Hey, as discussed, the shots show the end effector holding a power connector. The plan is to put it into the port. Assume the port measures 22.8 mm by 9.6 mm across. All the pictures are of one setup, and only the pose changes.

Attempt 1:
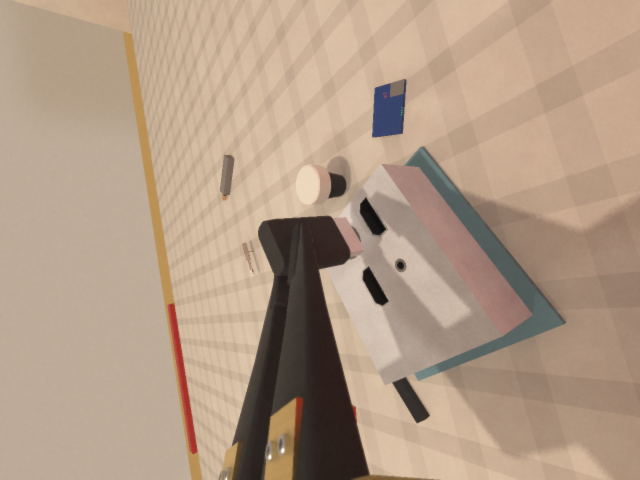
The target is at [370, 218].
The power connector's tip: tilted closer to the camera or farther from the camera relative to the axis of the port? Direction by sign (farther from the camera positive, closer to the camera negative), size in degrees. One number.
0
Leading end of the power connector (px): [351, 237]
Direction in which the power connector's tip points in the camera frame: [0.78, -0.10, 0.62]
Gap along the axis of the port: 11.7 mm

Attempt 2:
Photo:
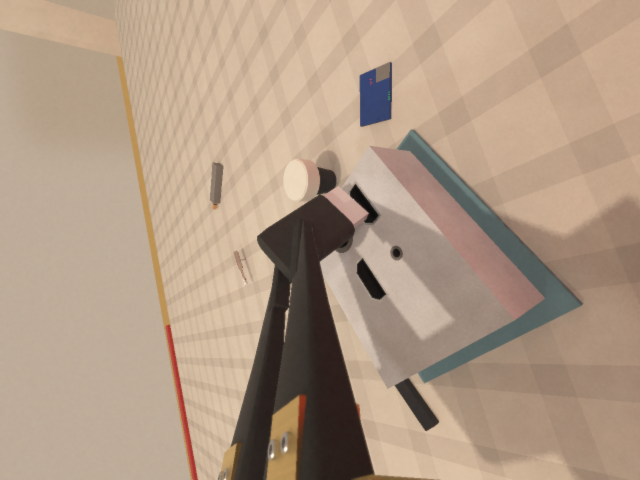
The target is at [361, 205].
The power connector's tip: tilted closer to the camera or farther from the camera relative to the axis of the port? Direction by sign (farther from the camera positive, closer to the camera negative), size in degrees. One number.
-8
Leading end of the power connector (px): [351, 204]
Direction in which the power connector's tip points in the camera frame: [0.74, -0.54, 0.40]
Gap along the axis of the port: 3.7 mm

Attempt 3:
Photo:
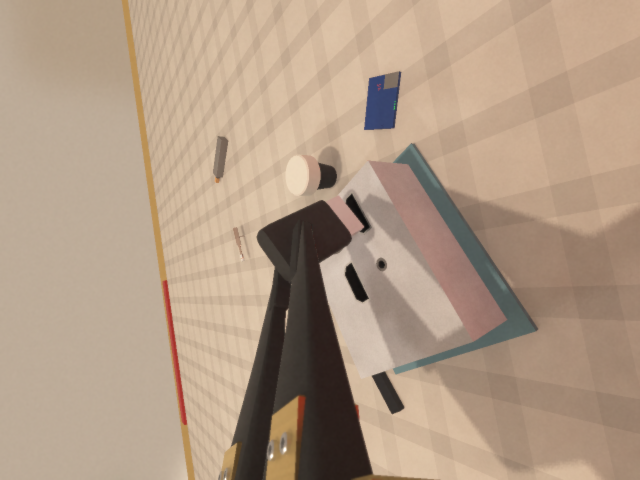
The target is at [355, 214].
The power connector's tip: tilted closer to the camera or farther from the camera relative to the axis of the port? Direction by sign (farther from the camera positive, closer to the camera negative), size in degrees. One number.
1
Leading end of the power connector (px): [348, 215]
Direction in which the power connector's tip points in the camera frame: [0.71, -0.40, 0.58]
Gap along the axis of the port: 5.9 mm

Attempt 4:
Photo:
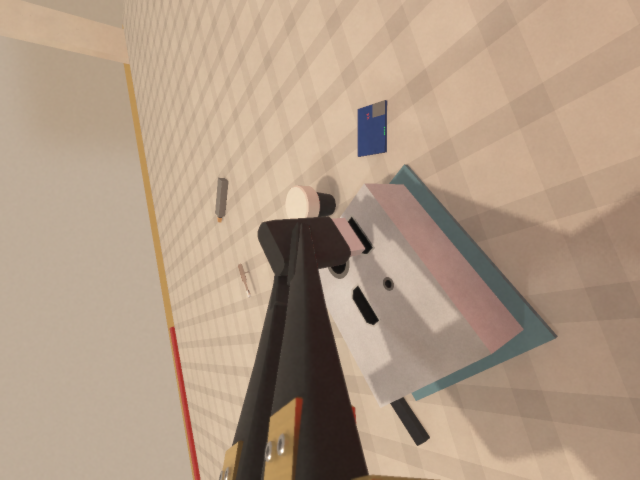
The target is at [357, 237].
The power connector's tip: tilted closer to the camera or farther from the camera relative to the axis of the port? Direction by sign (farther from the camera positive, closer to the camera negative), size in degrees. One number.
0
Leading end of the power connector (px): [350, 237]
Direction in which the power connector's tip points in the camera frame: [0.78, -0.10, 0.62]
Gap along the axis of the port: 5.2 mm

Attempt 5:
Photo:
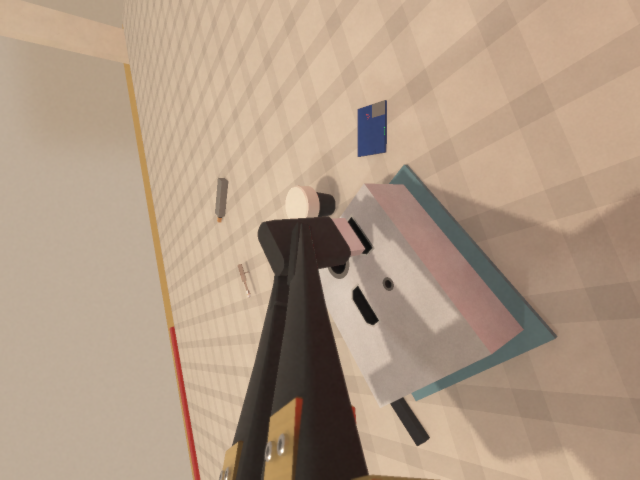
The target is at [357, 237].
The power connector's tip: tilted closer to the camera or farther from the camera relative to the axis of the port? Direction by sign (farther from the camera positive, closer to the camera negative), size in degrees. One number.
0
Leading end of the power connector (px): [350, 237]
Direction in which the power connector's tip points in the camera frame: [0.78, -0.10, 0.62]
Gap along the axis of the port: 5.0 mm

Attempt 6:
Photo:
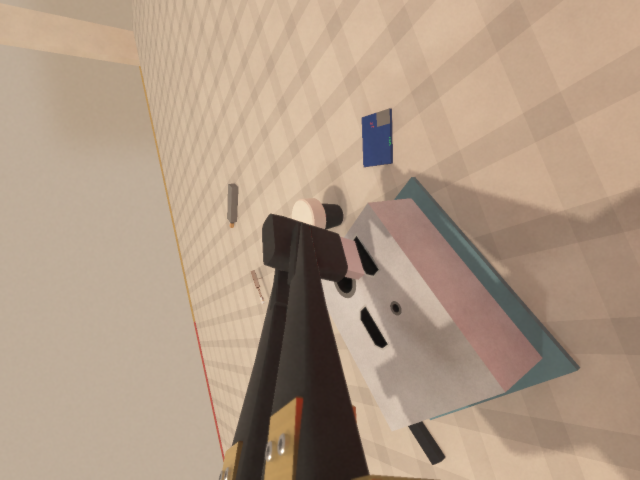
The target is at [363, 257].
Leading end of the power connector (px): [354, 261]
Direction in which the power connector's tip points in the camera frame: [0.83, 0.24, 0.50]
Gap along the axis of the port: 5.0 mm

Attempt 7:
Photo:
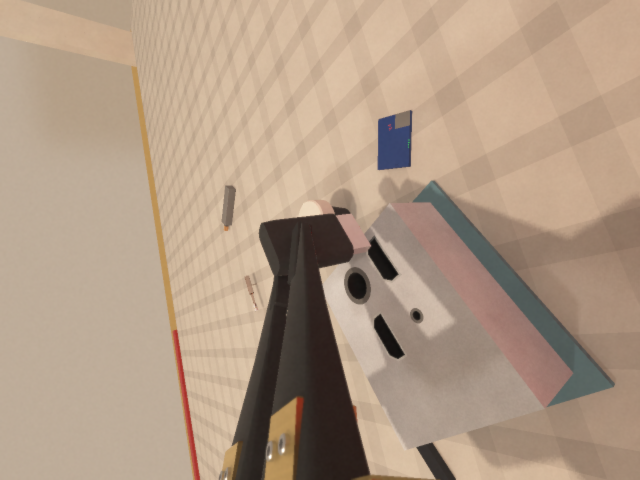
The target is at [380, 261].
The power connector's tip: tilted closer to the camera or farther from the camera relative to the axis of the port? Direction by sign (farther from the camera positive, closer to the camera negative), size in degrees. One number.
-9
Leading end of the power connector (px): [357, 234]
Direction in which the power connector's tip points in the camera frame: [0.86, -0.14, 0.49]
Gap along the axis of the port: 3.1 mm

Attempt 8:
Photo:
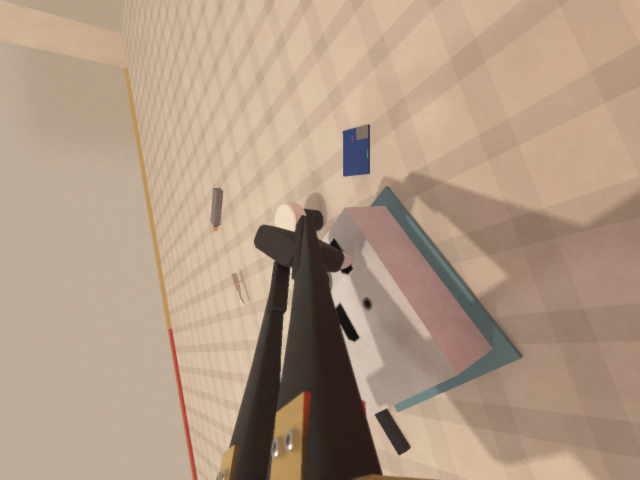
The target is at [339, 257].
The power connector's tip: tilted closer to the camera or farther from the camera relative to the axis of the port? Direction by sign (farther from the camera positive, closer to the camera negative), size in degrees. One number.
17
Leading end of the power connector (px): [335, 256]
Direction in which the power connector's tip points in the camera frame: [0.59, 0.15, 0.79]
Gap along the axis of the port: 4.4 mm
